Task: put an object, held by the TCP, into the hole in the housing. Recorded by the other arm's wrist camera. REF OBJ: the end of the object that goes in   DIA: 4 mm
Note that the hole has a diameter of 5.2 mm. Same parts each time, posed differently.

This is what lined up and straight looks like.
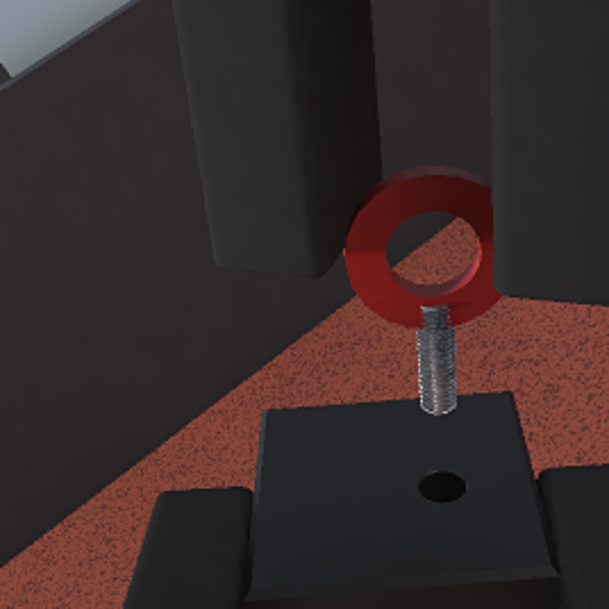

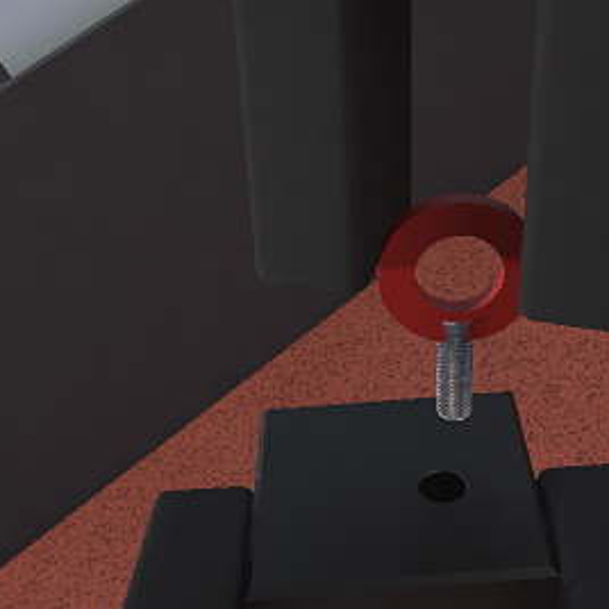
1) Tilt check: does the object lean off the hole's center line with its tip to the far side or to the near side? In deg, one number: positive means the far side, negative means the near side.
1.2
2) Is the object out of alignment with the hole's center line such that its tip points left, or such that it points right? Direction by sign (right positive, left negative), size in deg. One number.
-2.9
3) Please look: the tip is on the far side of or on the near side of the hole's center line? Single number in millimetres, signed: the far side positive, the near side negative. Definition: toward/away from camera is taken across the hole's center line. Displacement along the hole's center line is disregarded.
6
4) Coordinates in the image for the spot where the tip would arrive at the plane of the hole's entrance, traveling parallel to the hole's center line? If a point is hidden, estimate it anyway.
(455, 449)

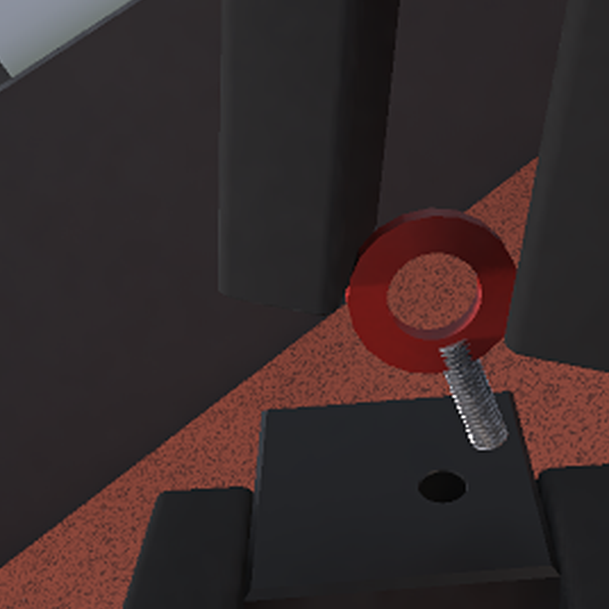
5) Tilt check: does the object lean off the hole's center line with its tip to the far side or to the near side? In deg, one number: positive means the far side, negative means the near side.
-2.6
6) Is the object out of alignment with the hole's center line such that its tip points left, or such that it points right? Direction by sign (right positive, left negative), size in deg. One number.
17.0
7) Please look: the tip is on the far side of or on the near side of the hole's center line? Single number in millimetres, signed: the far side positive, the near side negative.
-1
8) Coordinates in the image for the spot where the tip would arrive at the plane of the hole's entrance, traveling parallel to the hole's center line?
(491, 494)

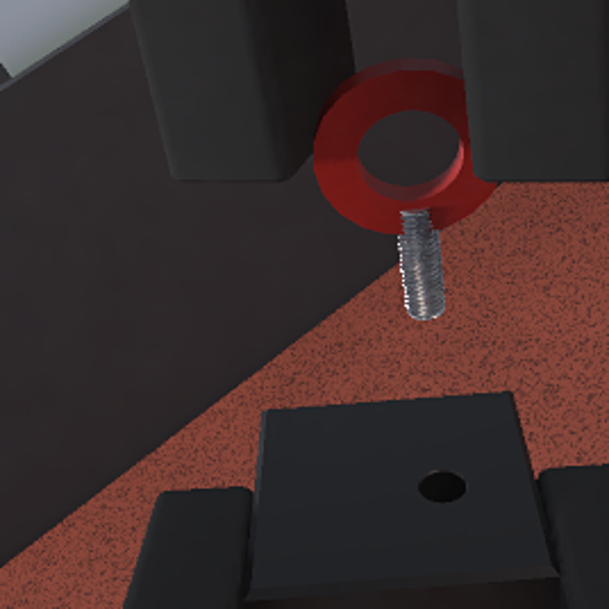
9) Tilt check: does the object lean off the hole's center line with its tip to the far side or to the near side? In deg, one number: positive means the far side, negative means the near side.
9.8
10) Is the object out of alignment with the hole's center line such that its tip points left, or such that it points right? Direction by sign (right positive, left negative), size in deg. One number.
2.4
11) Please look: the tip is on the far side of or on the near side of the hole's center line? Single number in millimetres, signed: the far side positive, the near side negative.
-1
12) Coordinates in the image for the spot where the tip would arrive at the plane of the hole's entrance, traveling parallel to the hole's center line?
(435, 492)

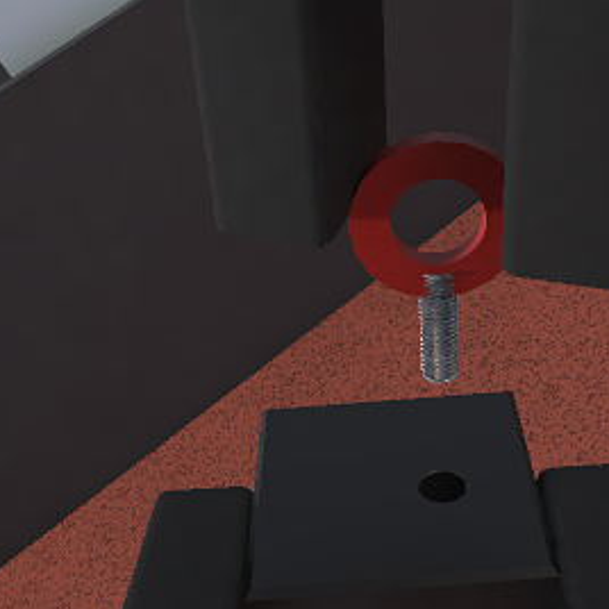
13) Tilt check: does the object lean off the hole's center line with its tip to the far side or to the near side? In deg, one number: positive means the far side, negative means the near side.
1.9
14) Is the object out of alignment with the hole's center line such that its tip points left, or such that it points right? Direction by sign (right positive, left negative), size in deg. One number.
-0.9
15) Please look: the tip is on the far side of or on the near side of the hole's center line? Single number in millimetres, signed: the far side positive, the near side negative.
1
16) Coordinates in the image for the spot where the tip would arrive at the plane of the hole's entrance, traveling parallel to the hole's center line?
(445, 478)

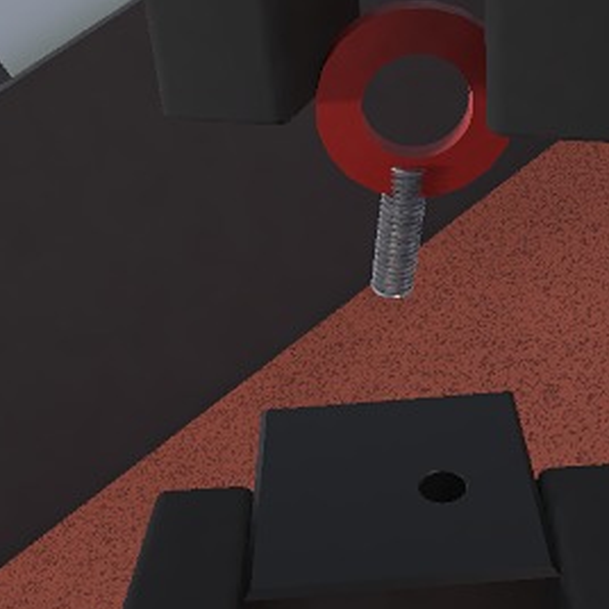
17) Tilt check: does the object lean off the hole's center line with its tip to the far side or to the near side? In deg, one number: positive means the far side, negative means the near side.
2.3
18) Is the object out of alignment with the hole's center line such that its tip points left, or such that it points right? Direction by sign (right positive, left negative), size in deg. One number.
-9.6
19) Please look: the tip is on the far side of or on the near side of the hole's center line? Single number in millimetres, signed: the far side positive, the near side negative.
-5
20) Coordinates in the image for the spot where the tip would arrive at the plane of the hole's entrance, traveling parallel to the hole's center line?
(407, 520)

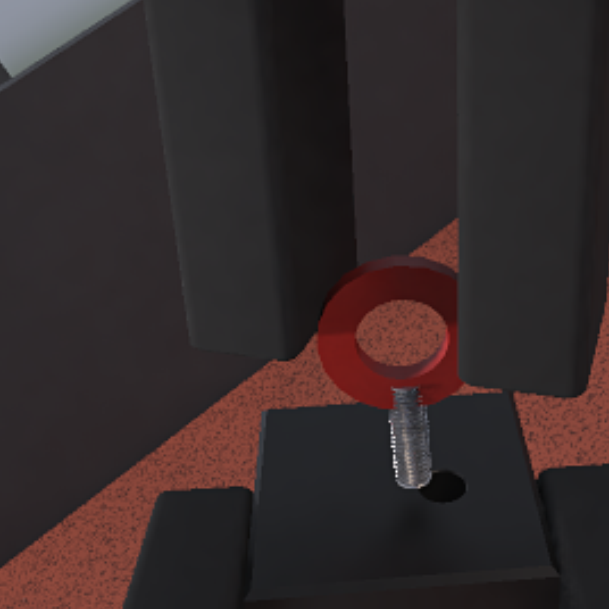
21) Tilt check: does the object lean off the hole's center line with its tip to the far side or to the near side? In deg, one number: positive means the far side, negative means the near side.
-0.3
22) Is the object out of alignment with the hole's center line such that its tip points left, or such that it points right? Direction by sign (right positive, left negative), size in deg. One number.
1.1
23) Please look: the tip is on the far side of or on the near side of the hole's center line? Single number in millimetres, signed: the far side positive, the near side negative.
-1
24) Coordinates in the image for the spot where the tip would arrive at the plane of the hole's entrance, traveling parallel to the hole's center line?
(414, 494)

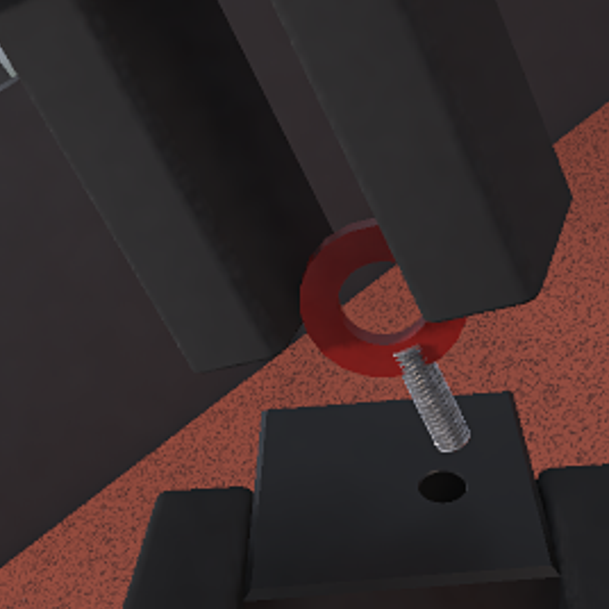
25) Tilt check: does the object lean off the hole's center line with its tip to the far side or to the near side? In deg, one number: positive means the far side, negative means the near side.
-4.5
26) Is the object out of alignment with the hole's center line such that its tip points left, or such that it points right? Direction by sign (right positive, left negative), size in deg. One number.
20.5
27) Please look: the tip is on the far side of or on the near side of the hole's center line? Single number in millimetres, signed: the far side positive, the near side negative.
0
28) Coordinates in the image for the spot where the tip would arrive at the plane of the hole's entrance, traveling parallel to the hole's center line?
(455, 486)
